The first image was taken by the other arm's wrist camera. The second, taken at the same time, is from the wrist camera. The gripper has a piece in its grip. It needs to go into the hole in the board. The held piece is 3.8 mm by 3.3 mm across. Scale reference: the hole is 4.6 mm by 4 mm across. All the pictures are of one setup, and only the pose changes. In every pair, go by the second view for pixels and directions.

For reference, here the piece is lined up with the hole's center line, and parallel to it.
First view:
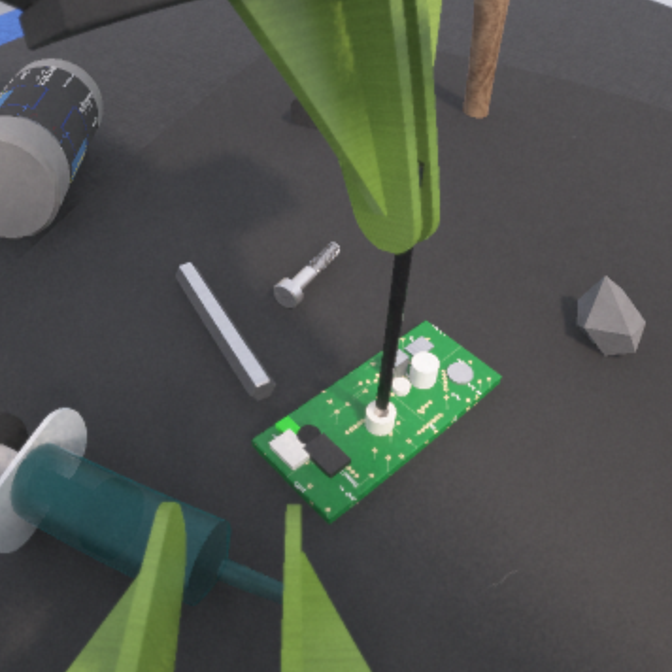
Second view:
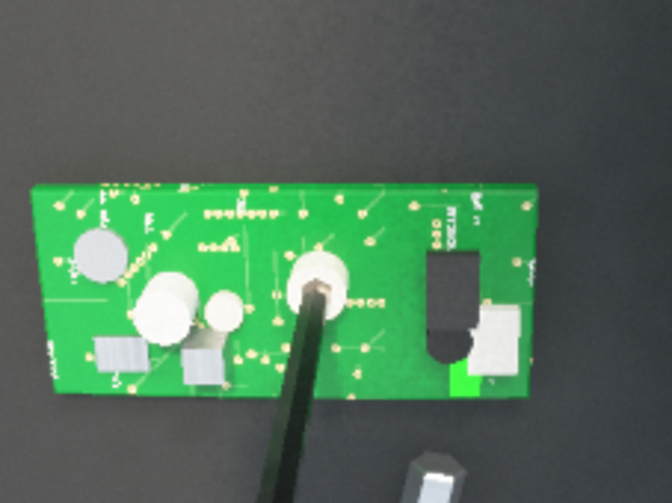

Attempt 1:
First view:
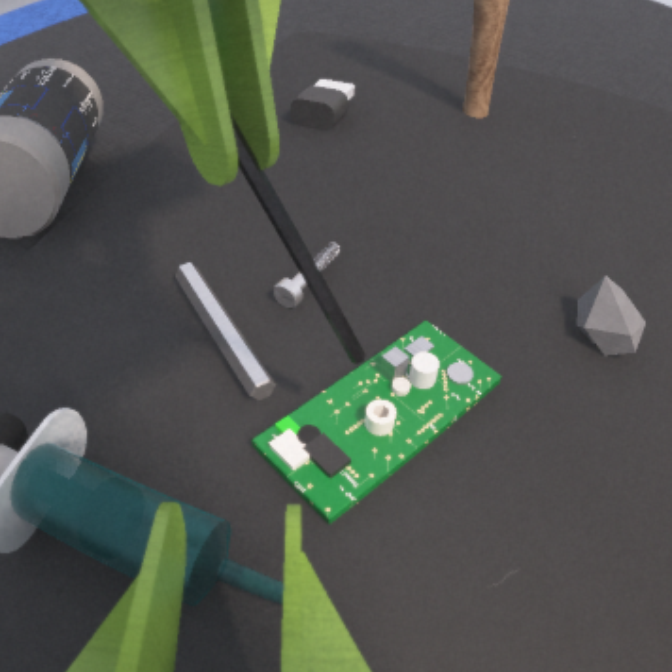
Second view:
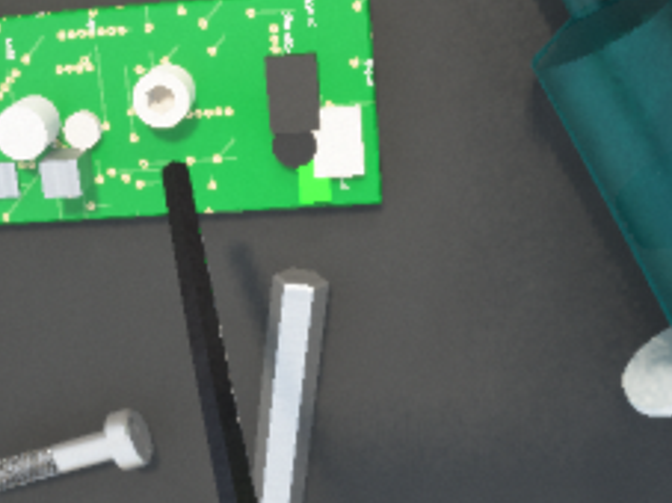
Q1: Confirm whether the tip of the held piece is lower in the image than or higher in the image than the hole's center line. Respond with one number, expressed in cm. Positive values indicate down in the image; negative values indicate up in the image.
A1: +0.39
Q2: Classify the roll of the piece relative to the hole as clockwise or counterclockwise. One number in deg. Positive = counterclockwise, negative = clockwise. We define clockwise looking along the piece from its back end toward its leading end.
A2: +4
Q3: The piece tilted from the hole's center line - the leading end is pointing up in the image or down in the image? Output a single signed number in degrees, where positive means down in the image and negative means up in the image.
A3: -22

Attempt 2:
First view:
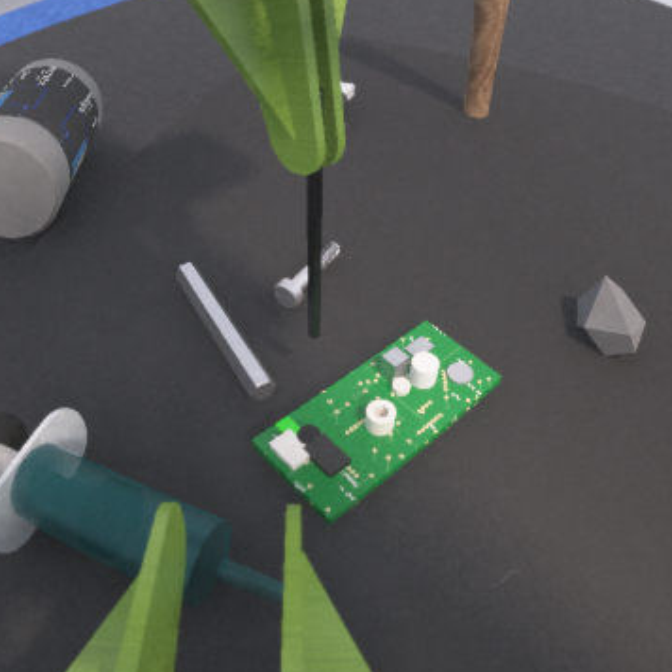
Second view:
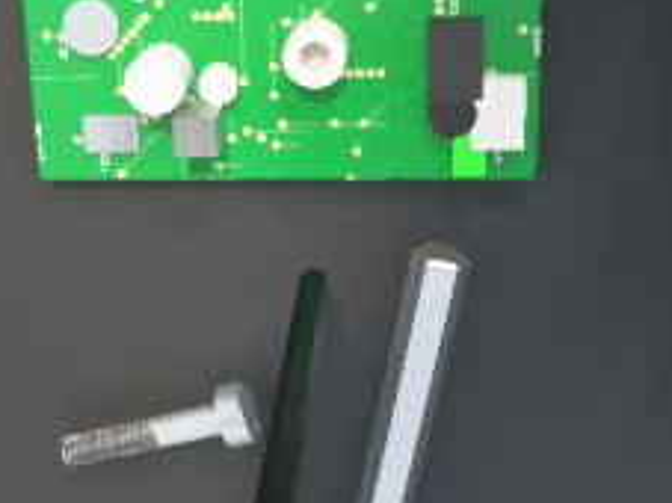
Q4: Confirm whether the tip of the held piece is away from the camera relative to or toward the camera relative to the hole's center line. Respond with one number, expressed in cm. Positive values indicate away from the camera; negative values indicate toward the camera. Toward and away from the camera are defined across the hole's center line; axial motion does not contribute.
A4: +2.64
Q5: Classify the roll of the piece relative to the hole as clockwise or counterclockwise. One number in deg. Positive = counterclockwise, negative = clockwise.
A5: +11
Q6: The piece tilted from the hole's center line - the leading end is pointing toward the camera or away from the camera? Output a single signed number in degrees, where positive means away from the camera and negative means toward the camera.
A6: 0
